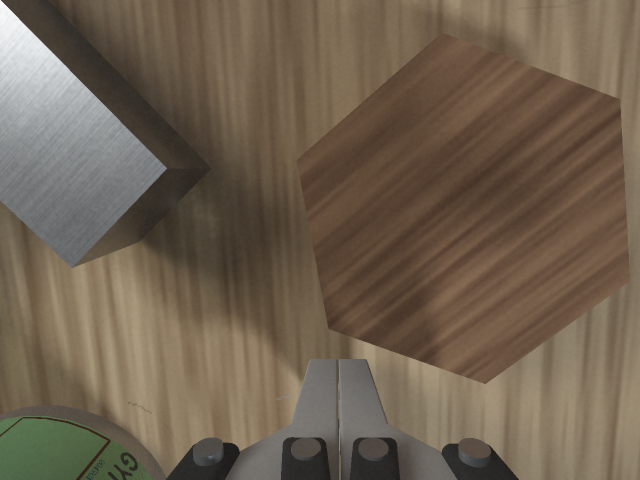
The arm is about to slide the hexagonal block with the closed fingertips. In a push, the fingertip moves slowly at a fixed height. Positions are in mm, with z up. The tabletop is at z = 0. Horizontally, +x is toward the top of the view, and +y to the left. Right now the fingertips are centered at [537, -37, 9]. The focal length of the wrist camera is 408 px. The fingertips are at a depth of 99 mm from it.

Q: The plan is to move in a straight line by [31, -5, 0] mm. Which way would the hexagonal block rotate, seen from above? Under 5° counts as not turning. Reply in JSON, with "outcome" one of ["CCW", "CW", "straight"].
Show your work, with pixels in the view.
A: The push goes from [338, 390] to [363, 267].
In the view, it goes mostly up.
The center of mass is at [446, 213]. Projected to the push's height, it's at [442, 211].
The push's line passes left of the center of mass.
Pushing up, left of the center of mass, turns it clockwise.
Answer: {"outcome": "CW"}
